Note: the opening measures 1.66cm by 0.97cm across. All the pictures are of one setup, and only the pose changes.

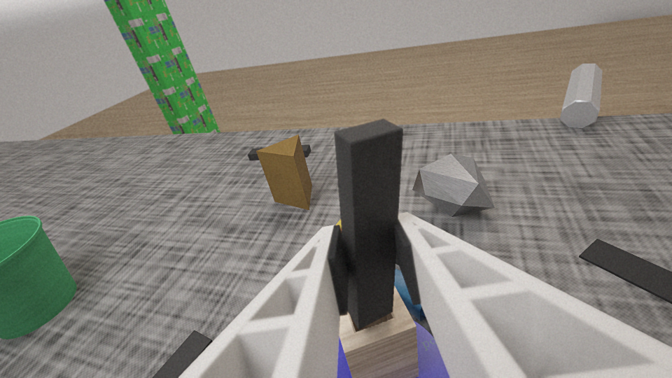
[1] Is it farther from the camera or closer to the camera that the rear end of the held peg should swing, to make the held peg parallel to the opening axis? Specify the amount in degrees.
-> 1° closer
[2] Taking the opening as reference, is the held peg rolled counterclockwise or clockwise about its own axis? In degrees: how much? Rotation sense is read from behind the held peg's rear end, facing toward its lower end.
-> 11° counterclockwise
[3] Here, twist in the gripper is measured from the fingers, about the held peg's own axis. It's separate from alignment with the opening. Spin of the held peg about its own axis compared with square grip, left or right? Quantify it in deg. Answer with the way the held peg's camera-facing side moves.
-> 25° right
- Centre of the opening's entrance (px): x=370, y=314
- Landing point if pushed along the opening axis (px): x=371, y=317

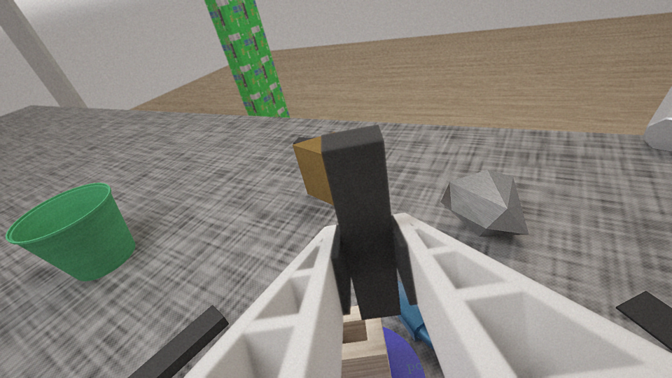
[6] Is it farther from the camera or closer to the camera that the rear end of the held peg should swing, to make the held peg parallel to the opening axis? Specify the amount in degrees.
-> 1° farther
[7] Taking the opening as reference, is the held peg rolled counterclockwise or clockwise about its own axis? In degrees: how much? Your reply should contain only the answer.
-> 0°
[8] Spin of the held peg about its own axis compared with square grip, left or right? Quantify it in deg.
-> 0°
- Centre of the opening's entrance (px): x=347, y=331
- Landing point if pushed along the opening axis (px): x=382, y=322

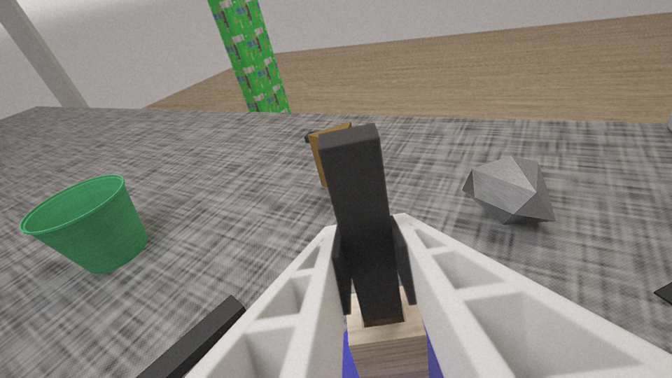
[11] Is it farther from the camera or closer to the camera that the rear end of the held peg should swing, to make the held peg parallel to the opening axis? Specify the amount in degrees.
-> 0°
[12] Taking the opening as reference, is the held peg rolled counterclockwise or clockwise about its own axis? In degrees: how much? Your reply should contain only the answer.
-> 0°
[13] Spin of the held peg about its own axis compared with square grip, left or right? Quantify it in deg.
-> 0°
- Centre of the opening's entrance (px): x=382, y=313
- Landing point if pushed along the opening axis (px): x=382, y=313

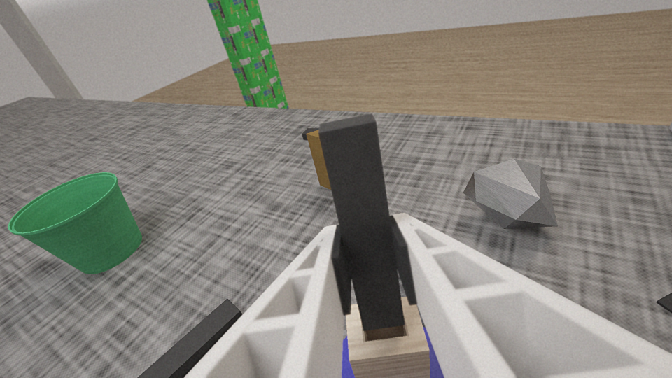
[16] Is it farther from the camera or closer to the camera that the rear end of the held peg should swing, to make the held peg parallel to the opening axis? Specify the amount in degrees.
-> 11° closer
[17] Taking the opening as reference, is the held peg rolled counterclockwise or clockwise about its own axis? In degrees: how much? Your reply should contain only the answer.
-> 0°
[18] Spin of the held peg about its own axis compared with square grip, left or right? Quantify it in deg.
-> 0°
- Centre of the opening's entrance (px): x=383, y=326
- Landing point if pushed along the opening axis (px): x=383, y=325

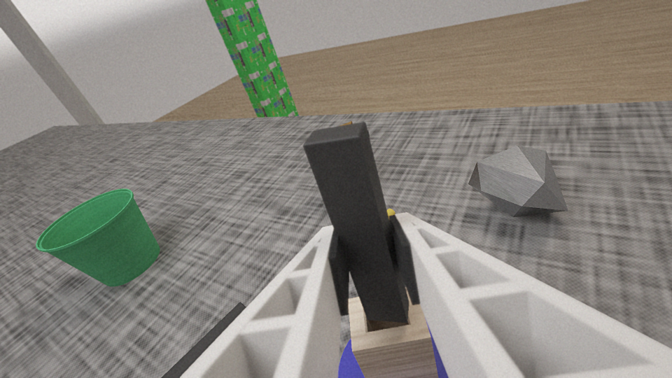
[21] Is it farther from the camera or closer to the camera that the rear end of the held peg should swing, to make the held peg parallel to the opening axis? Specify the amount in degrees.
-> 3° closer
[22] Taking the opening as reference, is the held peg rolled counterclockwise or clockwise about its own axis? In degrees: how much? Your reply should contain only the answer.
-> 17° clockwise
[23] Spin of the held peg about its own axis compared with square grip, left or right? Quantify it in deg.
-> 17° left
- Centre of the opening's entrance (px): x=385, y=316
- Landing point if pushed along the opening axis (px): x=389, y=314

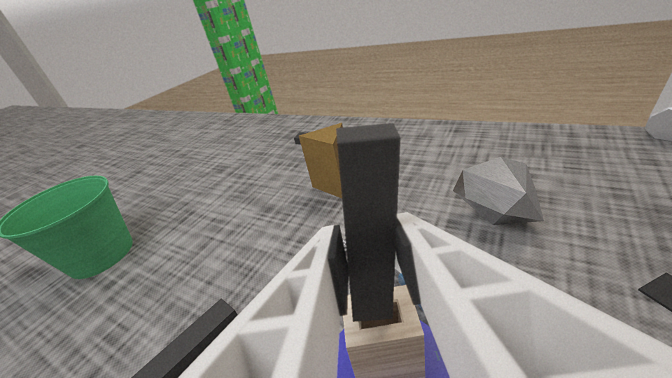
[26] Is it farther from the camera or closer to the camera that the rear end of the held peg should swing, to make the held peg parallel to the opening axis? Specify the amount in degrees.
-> 0°
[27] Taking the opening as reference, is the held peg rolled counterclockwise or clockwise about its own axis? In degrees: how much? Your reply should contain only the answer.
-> 2° clockwise
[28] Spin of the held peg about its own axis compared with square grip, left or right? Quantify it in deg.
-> 0°
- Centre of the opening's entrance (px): x=379, y=314
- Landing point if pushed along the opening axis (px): x=371, y=313
